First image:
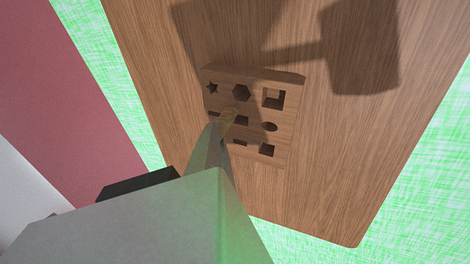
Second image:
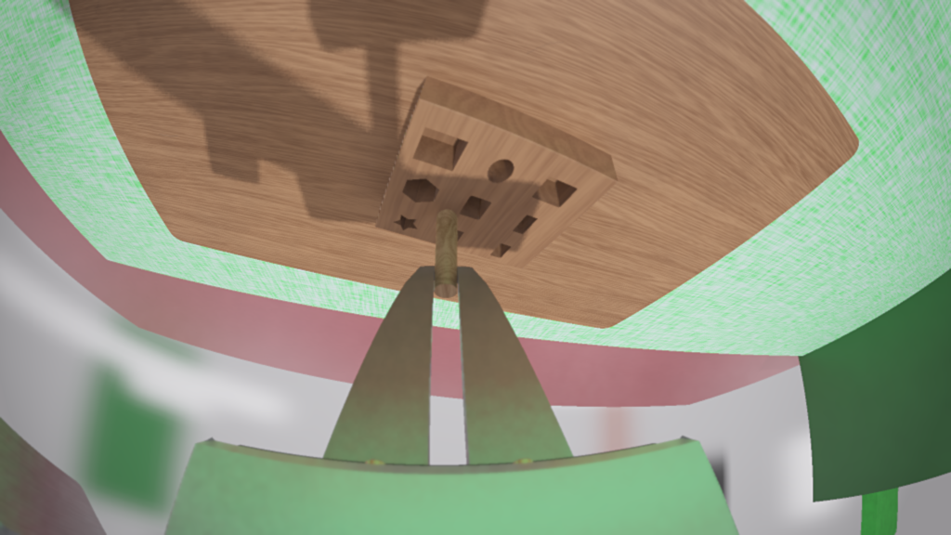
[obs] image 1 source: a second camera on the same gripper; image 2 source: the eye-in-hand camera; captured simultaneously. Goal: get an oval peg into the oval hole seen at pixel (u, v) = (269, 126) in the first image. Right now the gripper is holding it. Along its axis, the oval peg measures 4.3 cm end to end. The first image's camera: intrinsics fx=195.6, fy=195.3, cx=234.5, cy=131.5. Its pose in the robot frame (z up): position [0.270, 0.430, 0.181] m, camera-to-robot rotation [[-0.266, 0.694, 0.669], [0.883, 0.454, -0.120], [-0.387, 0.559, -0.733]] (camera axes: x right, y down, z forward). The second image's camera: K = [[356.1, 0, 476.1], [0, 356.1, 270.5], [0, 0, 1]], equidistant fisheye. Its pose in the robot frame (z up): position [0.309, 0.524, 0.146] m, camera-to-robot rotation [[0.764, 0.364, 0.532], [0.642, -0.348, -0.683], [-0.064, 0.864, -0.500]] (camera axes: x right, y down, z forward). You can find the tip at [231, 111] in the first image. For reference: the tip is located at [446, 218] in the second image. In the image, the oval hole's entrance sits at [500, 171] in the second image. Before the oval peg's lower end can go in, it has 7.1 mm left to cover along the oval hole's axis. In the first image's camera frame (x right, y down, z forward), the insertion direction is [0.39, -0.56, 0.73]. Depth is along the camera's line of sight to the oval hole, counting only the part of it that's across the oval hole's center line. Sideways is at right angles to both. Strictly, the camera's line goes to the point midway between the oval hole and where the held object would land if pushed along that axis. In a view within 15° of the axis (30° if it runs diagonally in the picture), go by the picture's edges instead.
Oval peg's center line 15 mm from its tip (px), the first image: [225, 120]
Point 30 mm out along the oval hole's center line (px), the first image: [260, 144]
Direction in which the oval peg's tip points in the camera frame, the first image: [0.39, -0.64, 0.67]
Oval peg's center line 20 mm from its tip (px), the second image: [446, 250]
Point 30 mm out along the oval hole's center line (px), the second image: [498, 220]
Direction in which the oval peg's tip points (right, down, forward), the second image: [-0.03, -0.89, 0.46]
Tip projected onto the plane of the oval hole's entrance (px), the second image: [448, 208]
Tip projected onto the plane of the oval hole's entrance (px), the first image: [234, 108]

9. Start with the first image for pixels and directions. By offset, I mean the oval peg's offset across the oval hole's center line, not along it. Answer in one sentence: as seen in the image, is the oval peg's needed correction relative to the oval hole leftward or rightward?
Its needed correction is rightward.

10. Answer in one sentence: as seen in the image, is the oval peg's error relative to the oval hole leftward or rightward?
Its error is leftward.

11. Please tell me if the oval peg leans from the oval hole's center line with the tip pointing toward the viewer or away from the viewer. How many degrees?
Toward, 5 degrees

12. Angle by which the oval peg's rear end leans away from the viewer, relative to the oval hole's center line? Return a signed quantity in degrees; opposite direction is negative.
5

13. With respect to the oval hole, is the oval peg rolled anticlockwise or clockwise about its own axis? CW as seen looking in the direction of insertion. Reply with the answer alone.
Anticlockwise

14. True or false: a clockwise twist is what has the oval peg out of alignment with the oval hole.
False
